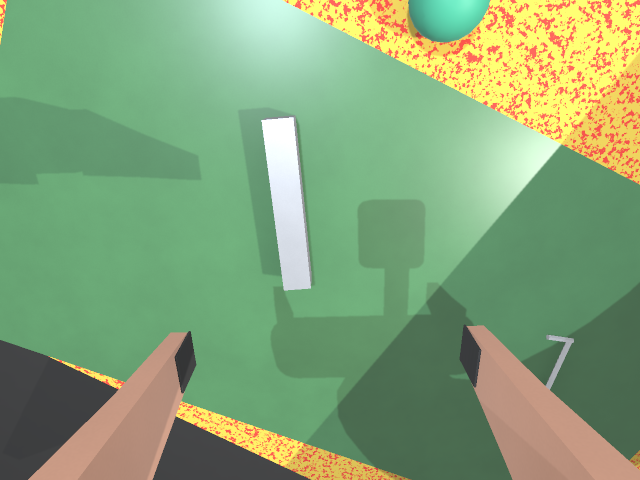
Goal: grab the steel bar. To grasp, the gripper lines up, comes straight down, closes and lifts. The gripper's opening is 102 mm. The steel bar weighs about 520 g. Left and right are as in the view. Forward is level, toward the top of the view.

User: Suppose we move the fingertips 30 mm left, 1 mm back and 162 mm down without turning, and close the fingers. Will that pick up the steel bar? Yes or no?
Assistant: Yes

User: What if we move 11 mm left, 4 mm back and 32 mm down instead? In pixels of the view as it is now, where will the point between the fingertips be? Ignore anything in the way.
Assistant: (302, 310)

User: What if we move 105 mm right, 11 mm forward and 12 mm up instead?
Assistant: (636, 339)

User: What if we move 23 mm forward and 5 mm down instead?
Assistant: (327, 285)

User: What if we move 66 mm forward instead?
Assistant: (328, 173)
